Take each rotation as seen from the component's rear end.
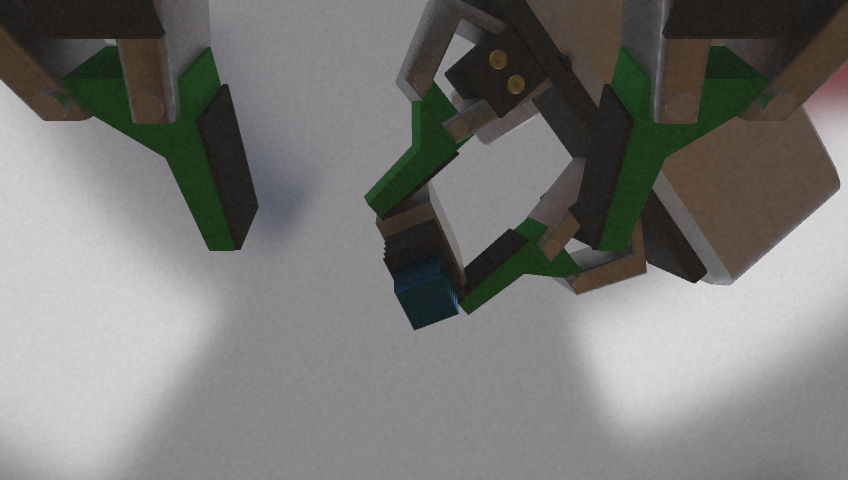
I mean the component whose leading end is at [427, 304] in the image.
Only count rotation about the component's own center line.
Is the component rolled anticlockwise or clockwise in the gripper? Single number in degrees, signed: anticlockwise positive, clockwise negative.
16.5
